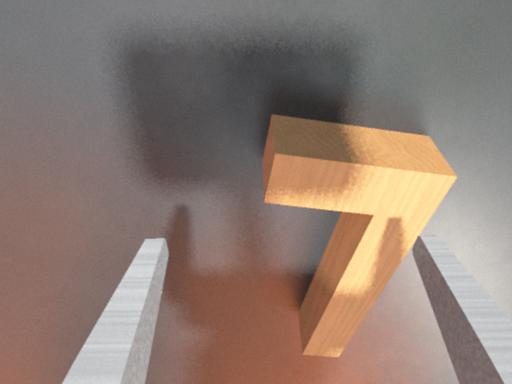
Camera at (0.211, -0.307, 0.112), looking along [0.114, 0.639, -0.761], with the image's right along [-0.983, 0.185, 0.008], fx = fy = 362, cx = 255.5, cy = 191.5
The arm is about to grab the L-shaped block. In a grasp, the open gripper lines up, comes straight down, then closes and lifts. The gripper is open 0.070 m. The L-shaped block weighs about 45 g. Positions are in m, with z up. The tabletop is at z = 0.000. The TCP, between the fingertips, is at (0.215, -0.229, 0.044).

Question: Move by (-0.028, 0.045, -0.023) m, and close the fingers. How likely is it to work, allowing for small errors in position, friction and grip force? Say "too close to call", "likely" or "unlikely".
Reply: too close to call
